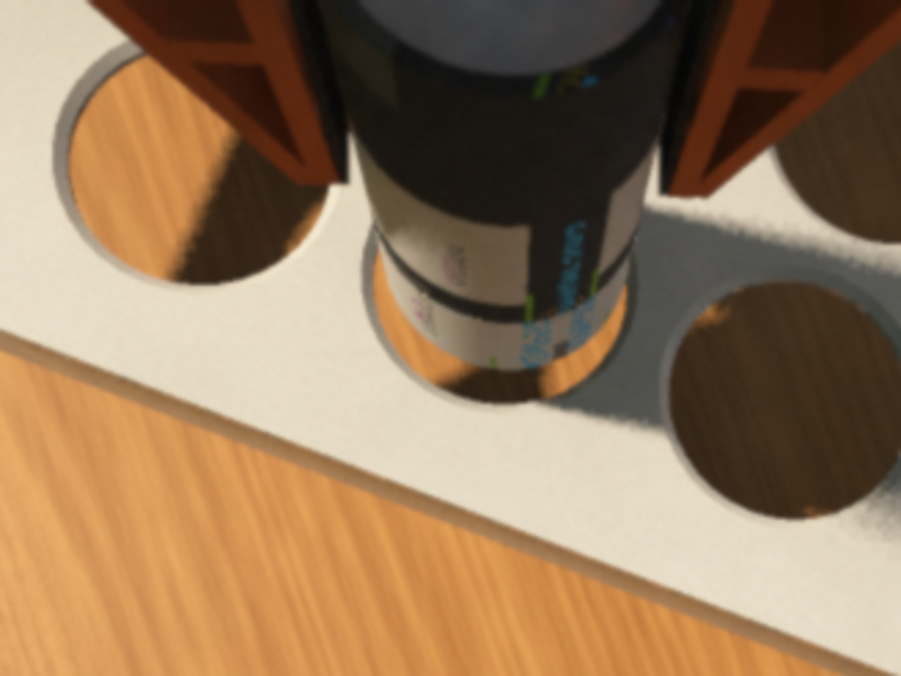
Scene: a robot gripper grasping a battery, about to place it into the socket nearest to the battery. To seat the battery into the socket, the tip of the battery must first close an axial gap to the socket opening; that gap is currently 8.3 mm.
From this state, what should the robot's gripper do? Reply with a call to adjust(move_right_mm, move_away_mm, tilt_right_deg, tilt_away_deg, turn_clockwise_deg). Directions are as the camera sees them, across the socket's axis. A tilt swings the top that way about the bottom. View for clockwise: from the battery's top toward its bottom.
adjust(-0.6, 0.7, 0, 0, 0)

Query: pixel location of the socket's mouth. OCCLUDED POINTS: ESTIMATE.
[501, 278]

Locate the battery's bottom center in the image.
[506, 252]

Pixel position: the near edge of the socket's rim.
[502, 402]

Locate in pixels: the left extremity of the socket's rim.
[371, 275]

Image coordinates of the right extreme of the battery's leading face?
[627, 255]

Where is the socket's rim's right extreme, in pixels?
[627, 281]

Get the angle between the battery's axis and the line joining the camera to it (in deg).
25.0

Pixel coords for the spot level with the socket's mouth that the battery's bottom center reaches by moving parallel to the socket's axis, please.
[506, 285]
